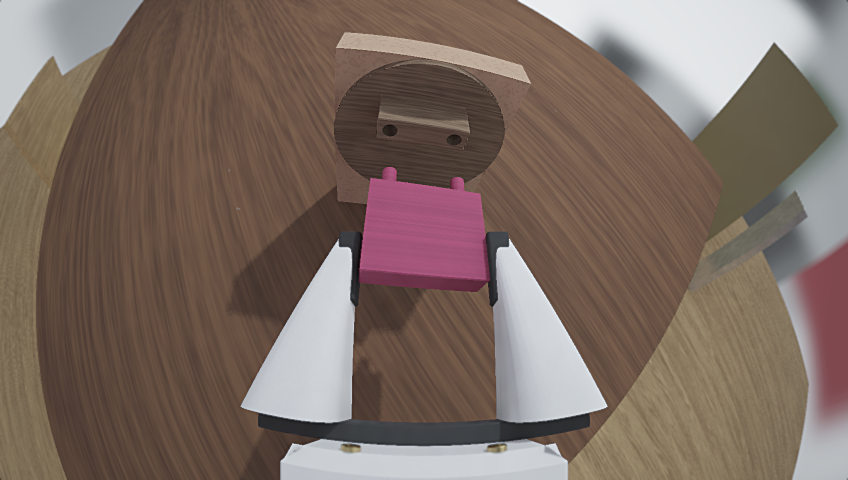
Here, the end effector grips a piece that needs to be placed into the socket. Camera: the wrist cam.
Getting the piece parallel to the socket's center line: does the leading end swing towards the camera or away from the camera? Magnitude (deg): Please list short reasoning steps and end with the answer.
If it were straight, the piece would be seen about 48° from end-on
It's seen about 48° from end-on
Its rear end leans 48 - 48 = 0°
=> 0°
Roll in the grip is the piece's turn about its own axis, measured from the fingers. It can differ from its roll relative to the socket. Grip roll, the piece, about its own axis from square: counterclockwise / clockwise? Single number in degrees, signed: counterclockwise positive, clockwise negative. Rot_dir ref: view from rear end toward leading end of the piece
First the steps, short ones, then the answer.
Across its leading end, its midline runs from [383, 169] to [462, 181]
Square in the fingers, that would run from [383, 175] to [464, 175]
So it's rolled about 13° clockwise
=> -13
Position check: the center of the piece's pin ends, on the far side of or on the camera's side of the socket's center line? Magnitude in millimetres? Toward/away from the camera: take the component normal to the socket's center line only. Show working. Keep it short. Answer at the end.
Leading end at [423, 175], socket at [422, 135]
Gap along the axis ≈ 17.3 mm
Pushed straight in, it lands at [423, 146]
Its miss has a component of 11.5 px away from the camera
Scale that way ≈ 1.69 px/mm
Offset = 11.5 / 1.69 = 6.8 mm
=> 6.8 mm to the far side
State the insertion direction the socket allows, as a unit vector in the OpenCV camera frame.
[0.00, -0.87, 0.49]
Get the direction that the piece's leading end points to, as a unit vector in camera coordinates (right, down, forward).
[0.00, -0.87, 0.49]
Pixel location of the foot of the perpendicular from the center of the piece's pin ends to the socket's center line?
[422, 163]
